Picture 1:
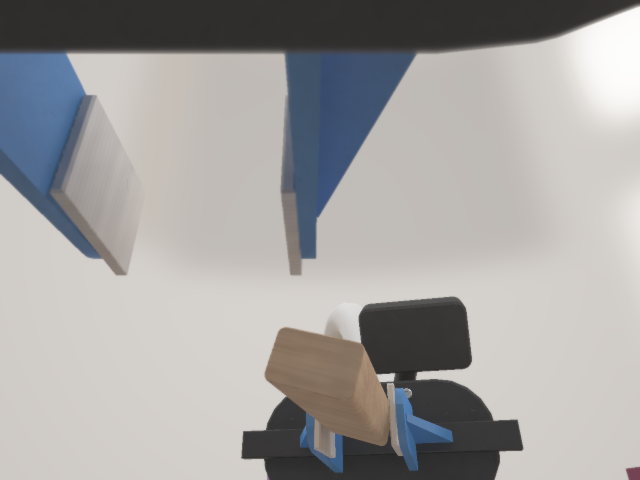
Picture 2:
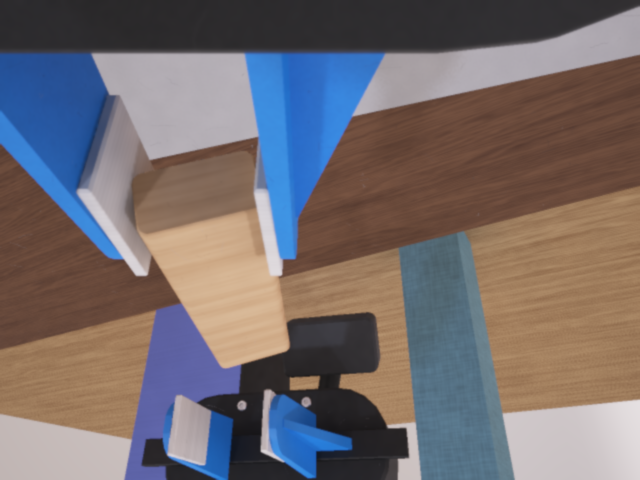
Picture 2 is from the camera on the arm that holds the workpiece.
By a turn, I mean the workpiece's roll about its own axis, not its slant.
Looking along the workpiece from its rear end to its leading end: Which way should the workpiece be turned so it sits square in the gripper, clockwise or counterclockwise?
clockwise
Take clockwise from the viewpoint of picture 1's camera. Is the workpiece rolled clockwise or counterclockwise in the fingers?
clockwise
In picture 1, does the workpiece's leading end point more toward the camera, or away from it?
toward
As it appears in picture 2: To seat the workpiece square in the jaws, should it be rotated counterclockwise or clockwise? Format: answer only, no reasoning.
clockwise
